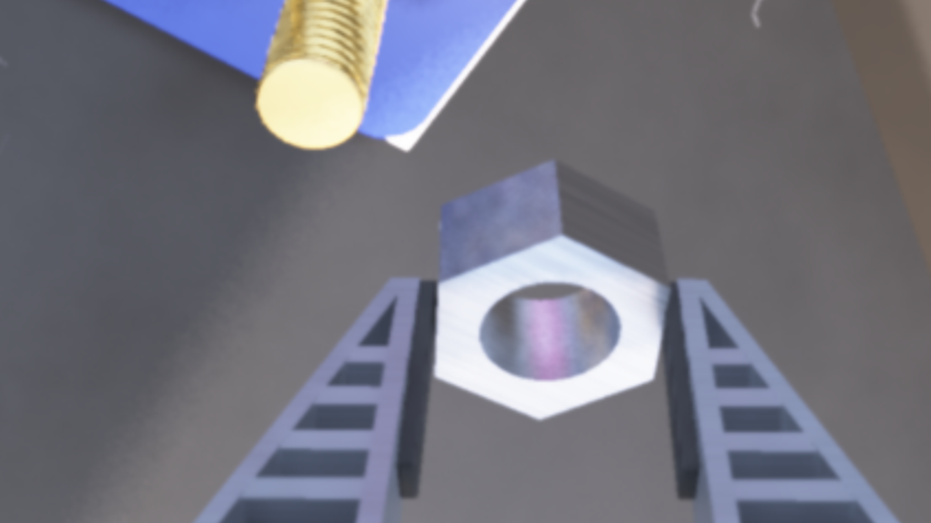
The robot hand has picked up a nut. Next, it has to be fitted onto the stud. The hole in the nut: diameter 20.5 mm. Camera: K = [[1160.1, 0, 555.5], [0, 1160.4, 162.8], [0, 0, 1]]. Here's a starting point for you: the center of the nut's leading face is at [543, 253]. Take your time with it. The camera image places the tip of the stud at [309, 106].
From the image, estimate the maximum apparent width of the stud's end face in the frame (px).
103 px
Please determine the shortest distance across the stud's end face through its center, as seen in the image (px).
81 px
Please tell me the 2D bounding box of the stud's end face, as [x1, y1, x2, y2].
[258, 63, 360, 147]
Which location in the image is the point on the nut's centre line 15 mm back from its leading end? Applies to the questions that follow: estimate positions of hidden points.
[549, 323]
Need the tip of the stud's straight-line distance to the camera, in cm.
21.2 cm
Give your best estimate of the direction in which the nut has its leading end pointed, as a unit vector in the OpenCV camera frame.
[-0.06, -0.61, 0.79]
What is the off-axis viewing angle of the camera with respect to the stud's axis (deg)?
36°
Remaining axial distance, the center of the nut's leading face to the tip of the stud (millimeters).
38 mm
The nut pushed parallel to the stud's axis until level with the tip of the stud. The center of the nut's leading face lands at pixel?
[540, 110]
